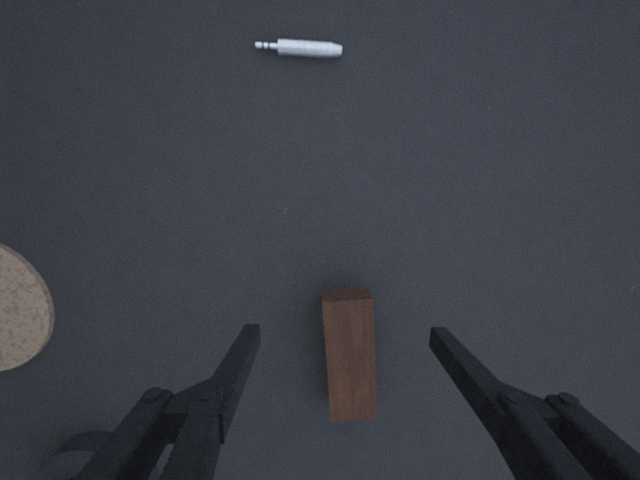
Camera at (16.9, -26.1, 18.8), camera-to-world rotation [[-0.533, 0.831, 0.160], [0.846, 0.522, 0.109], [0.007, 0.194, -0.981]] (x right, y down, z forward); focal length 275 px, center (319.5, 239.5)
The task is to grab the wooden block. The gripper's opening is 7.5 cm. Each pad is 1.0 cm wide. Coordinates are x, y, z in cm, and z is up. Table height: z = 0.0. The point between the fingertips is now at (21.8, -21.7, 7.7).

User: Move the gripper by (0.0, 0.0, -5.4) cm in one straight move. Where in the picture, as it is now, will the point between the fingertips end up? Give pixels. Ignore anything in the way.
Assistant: (337, 289)

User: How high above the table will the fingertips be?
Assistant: 2.2 cm

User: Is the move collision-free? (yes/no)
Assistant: yes

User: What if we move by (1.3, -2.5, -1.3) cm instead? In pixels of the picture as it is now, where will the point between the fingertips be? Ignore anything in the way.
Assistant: (283, 317)

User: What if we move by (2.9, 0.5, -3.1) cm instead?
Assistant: (320, 350)

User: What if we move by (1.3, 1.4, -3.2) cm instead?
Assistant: (348, 334)

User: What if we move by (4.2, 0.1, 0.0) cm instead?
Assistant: (298, 405)

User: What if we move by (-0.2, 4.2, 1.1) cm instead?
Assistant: (434, 394)

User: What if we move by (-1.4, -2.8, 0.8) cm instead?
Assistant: (308, 284)

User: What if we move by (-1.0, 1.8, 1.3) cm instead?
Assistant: (399, 355)
